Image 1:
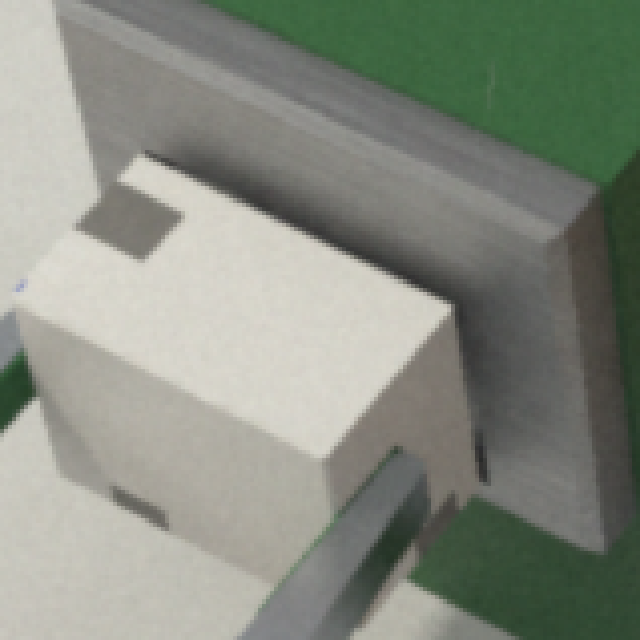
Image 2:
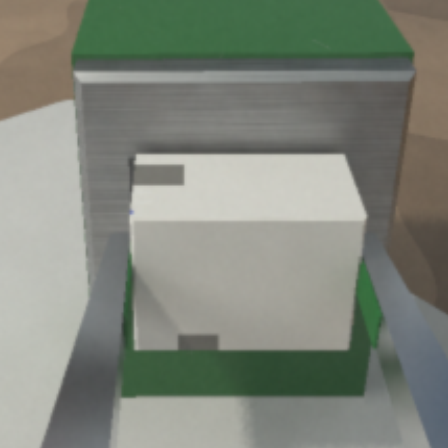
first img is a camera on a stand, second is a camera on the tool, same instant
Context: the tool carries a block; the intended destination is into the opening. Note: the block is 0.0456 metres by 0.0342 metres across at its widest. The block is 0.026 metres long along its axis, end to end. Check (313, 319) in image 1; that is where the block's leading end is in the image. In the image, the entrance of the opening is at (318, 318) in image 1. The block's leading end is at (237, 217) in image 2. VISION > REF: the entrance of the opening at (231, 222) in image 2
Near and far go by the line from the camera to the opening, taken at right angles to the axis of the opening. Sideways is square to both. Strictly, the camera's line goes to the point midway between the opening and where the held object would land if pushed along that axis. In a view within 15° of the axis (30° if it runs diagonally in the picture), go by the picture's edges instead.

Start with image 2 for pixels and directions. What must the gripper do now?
Shift the block 1.5 mm left and 2.6 mm away from the camera. Then slide it straight in.

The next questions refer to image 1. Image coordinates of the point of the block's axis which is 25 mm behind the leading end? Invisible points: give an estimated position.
(188, 462)

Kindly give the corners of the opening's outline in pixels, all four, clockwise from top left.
(143, 147), (461, 301), (490, 486), (185, 334)

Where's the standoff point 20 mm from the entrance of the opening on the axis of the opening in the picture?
(219, 432)

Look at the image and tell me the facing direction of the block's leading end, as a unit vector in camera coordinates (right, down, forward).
[0.55, -0.67, 0.50]

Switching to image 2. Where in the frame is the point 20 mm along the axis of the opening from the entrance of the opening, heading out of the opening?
(236, 275)

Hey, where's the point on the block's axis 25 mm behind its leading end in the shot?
(244, 286)

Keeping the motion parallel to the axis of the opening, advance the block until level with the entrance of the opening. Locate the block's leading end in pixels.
(236, 213)

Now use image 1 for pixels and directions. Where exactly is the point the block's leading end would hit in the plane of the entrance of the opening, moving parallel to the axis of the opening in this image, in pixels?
(323, 308)
